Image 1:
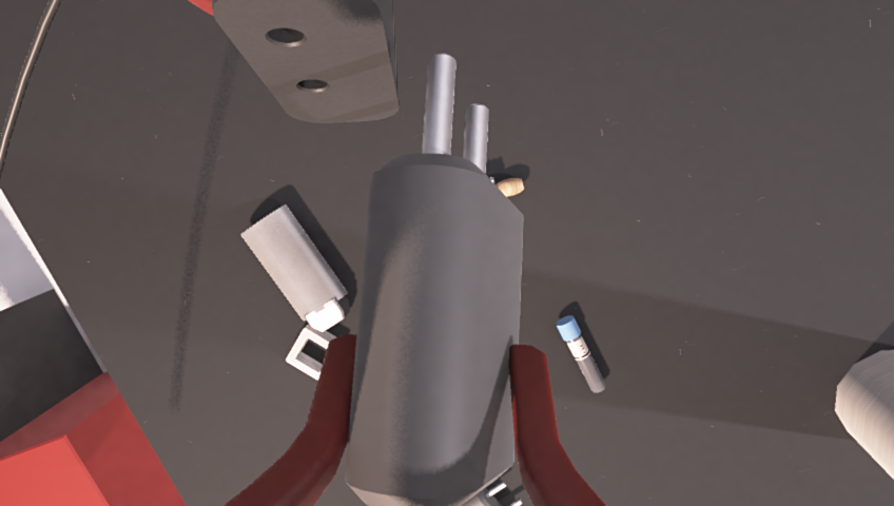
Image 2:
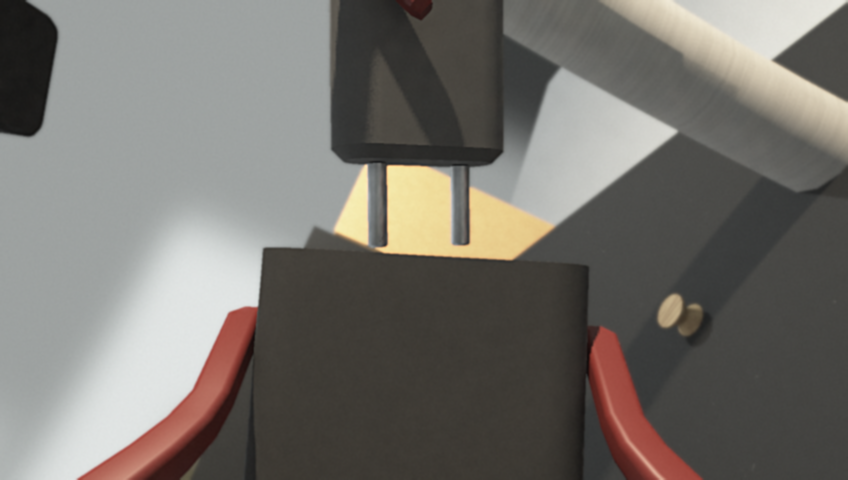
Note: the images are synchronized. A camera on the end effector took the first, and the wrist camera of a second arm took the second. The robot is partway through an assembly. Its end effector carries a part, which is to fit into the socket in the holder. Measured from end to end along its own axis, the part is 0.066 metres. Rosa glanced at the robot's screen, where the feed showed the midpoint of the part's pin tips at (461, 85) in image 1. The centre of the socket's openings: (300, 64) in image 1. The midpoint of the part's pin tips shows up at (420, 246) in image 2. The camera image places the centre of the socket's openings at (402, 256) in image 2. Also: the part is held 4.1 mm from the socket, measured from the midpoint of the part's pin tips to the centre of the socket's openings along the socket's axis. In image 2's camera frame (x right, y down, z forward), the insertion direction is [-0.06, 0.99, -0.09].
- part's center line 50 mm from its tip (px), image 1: (443, 382)
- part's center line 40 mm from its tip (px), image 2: (418, 59)
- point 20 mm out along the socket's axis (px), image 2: (409, 139)
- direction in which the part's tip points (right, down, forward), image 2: [0.01, 1.00, 0.03]
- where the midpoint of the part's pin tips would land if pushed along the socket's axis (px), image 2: (419, 265)
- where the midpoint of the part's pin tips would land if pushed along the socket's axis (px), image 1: (459, 62)

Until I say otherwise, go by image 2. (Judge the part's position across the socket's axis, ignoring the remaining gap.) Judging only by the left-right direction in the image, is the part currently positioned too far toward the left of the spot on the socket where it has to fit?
No

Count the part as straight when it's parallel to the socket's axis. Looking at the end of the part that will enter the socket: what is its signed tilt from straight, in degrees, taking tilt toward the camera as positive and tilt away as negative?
-7°

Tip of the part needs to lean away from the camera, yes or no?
No

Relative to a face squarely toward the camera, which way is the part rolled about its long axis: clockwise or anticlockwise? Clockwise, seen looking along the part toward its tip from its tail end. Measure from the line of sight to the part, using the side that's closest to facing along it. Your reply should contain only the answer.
anticlockwise

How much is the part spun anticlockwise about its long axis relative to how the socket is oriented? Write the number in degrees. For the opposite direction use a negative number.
21

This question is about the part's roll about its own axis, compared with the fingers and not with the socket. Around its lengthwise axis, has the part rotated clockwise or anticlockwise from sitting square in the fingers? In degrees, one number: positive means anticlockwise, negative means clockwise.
21

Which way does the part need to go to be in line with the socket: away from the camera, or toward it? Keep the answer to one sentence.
It needs to go toward the camera.

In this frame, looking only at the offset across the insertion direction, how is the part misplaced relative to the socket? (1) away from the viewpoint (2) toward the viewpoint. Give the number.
1

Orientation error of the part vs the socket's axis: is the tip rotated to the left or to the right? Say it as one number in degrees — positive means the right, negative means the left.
4

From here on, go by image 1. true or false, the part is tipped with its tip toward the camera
false

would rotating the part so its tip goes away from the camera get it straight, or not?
no
